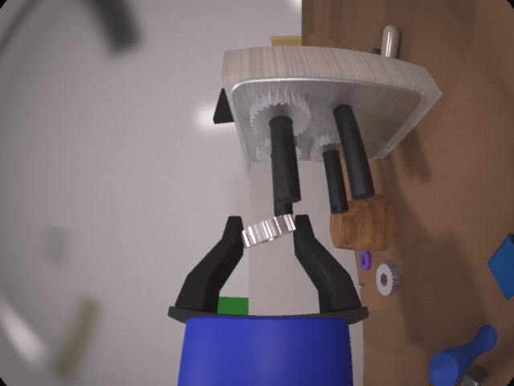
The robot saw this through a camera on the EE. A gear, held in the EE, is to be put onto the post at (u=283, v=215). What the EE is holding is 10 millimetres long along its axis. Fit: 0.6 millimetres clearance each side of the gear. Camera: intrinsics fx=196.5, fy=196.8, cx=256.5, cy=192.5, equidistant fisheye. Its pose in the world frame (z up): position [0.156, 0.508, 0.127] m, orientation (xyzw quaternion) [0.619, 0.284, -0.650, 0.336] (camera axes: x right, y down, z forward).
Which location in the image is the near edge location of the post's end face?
(284, 213)

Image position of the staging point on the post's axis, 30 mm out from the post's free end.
(285, 257)

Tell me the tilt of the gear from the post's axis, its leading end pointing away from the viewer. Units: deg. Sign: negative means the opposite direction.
0

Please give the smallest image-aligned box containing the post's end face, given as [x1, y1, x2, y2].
[274, 213, 293, 217]

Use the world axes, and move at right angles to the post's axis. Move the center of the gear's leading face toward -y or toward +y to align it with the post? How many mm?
Can't tell exactly from this view: somewhere between 19 mm -y and 2 mm -y. A closer look or another angle would help.

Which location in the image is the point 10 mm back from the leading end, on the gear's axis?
(271, 239)

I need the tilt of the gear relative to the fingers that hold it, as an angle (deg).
34°

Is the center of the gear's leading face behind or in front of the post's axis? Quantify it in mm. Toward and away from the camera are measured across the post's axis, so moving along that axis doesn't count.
Can't tell exactly from this view: somewhere between 19 mm in front and 3 mm in front. A closer look or another angle would help.

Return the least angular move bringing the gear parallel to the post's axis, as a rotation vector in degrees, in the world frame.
[-6, -17, 0]

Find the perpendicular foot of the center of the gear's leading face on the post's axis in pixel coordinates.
(284, 225)

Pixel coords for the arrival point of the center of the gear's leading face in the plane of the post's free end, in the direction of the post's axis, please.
(265, 214)

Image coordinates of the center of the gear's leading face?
(266, 224)

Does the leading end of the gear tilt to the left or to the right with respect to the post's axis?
left

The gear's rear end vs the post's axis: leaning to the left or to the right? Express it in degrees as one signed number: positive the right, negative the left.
+18

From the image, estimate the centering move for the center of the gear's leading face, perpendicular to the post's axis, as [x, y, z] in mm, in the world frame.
[-3.1, -8.3, -12.5]

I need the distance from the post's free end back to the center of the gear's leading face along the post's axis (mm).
7 mm

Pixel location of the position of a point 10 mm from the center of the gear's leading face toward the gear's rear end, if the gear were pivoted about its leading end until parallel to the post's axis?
(266, 239)
